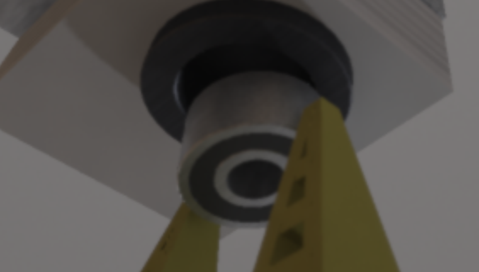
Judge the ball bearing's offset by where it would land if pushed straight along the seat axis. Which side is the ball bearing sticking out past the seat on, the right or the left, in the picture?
right

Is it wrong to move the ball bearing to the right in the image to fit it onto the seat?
Yes

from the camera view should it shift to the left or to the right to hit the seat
to the left

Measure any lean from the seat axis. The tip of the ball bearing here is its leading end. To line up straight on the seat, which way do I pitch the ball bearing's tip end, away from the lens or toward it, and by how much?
Toward the lens, 4.8°

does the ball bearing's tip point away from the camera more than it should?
yes

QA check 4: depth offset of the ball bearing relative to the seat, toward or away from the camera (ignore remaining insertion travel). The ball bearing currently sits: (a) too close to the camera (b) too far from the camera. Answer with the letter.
b

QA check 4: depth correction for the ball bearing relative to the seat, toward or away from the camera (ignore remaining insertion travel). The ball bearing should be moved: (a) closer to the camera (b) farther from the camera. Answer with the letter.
a

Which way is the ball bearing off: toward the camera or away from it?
Away from the camera, 1.4 mm.

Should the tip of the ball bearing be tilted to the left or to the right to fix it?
The tip should be tilted to the right.

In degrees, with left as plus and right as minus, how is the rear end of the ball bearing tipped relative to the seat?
-6.3°

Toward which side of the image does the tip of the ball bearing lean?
Left
